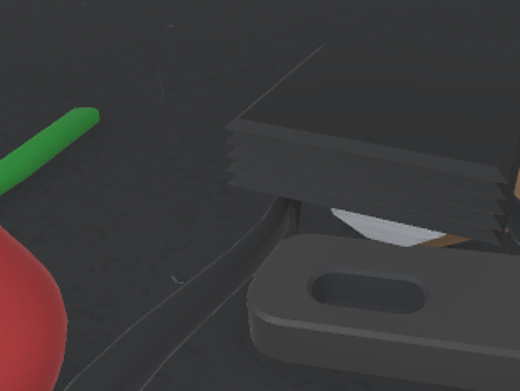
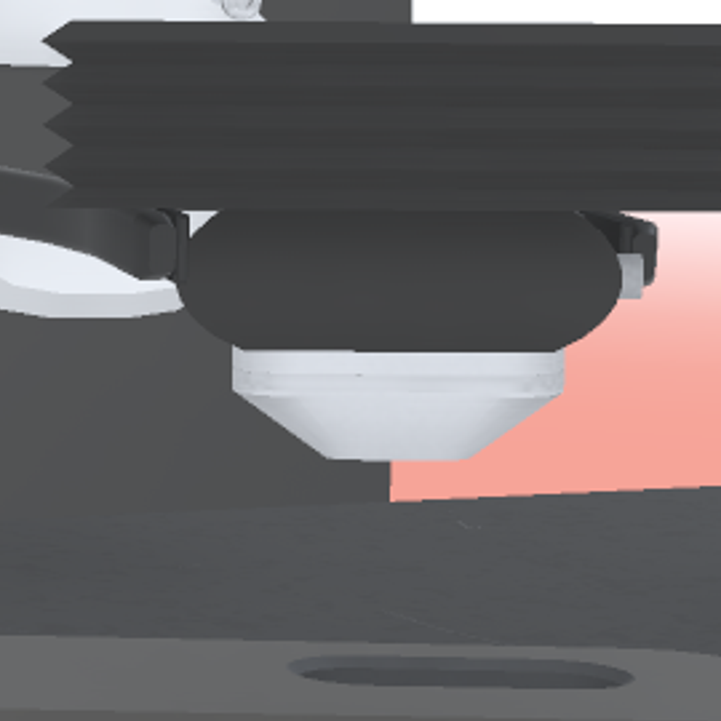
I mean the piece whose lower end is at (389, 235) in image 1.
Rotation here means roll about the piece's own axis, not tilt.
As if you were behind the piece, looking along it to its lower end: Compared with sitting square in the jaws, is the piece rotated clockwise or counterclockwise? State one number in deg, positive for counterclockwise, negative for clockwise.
-20
